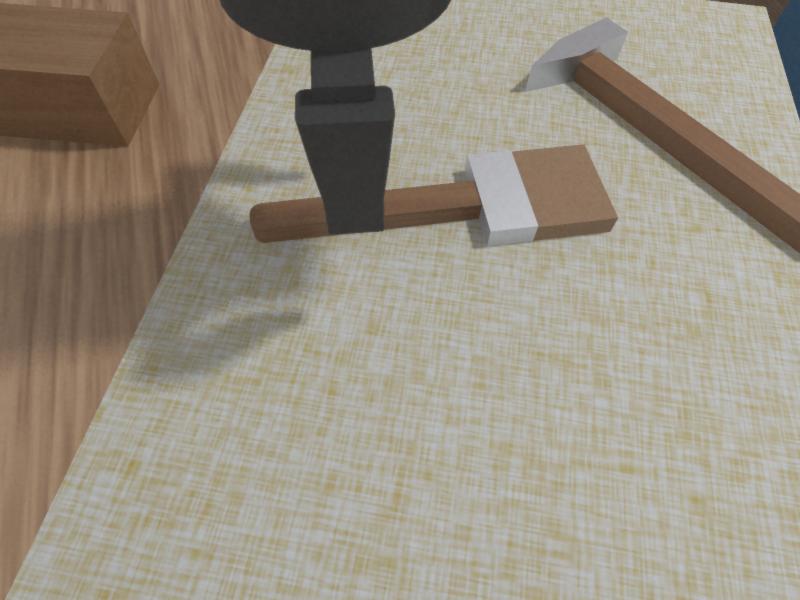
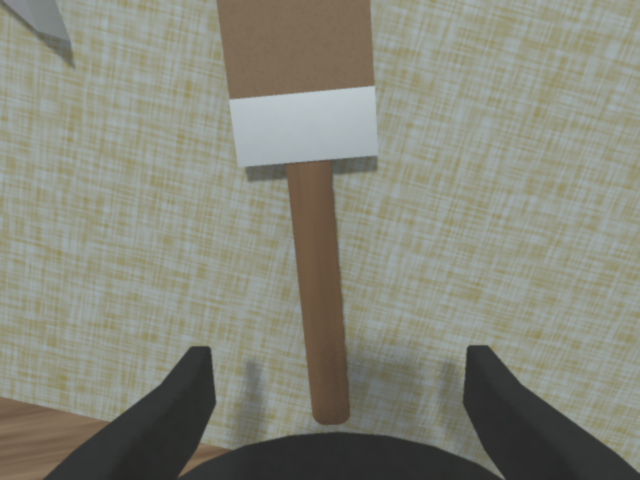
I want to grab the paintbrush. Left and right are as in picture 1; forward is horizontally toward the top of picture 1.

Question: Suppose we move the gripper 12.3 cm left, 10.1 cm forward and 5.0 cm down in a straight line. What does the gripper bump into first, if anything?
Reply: Nothing
